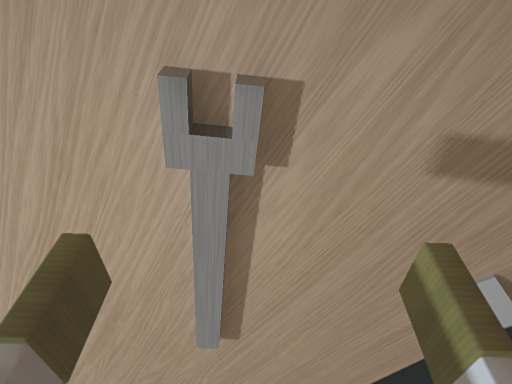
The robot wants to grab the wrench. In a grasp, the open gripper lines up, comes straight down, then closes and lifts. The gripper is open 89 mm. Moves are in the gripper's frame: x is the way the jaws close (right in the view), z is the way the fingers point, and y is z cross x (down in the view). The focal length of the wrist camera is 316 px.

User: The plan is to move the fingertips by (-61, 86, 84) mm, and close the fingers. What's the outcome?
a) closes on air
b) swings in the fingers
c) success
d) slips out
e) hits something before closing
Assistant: c

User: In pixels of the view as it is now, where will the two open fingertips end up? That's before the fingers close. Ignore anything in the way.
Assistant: (99, 239) and (232, 243)

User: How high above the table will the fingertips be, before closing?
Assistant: 4 mm
